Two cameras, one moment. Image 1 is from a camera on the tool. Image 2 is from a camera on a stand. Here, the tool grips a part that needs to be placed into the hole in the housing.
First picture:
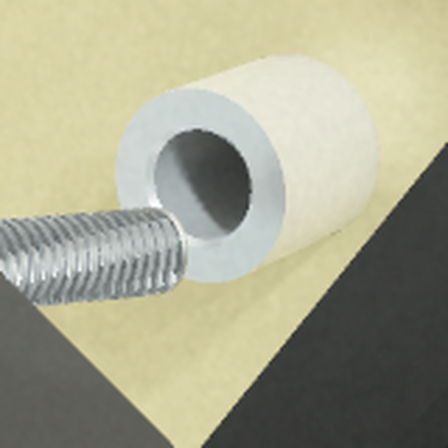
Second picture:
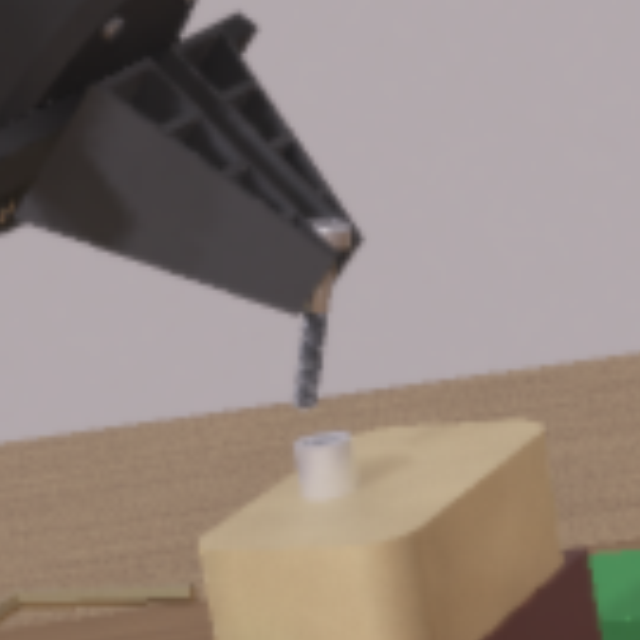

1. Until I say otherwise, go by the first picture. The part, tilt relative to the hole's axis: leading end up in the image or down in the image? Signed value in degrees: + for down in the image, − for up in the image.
14
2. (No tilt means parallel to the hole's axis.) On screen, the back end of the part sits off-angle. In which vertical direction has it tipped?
Up
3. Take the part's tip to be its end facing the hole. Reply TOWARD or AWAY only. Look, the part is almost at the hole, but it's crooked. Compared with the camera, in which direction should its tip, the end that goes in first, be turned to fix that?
AWAY
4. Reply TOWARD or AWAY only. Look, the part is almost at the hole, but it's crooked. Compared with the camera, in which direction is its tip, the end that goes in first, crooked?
TOWARD
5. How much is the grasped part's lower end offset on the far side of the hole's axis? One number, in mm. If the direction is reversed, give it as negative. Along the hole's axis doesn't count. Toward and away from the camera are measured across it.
-1.1
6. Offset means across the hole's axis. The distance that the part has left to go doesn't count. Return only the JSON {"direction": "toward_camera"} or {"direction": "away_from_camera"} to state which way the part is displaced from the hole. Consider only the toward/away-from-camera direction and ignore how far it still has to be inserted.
{"direction": "toward_camera"}
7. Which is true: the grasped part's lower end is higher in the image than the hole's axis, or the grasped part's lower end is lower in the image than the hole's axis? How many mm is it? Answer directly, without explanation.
Lower, 2.5 mm
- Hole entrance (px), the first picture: (198, 186)
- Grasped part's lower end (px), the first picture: (160, 250)
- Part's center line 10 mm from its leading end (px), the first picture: (17, 263)
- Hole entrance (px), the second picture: (322, 440)
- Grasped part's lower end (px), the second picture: (304, 406)
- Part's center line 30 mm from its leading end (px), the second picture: (323, 257)
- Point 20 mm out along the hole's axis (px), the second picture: (305, 341)
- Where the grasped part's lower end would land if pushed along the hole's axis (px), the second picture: (310, 440)
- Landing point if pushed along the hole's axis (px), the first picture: (229, 220)
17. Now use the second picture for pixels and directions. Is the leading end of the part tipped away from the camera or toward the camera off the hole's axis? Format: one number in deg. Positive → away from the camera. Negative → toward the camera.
5
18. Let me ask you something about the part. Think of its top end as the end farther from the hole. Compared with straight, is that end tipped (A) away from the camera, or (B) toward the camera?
B
